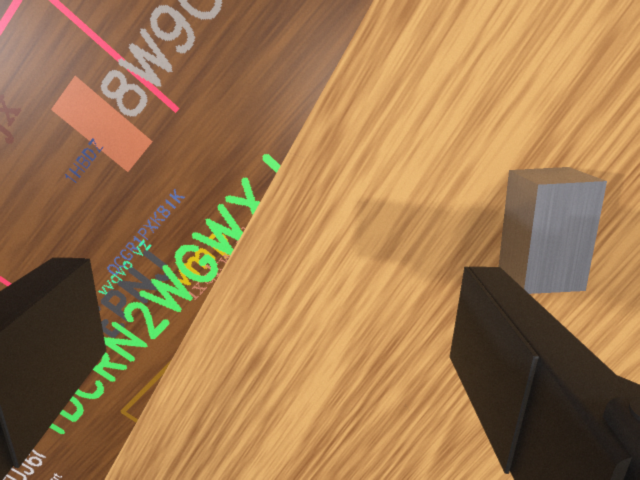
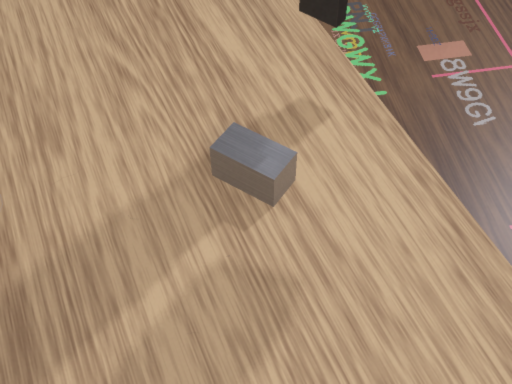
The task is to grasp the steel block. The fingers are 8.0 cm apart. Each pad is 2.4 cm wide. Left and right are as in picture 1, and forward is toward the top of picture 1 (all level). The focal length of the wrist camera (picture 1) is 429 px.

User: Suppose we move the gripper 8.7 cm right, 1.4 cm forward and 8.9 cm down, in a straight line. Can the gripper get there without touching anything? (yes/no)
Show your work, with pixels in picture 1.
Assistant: Path of the gripper's tip: (279, 310) to (508, 165)
Height above the table: 8.2 cm to -0.7 cm
After 8.4 cm, a finger hits the steel block at (578, 182).
Answer: no

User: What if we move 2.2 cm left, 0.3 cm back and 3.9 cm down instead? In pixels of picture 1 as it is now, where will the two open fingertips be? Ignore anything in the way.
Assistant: (87, 251) and (345, 257)

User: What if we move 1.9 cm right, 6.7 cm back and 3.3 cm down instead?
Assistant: (233, 424) and (459, 427)

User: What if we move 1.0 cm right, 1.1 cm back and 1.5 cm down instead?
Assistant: (171, 313) and (471, 319)

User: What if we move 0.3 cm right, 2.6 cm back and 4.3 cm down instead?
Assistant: (180, 310) and (416, 314)

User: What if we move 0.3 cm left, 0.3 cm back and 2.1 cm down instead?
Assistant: (126, 277) and (419, 283)
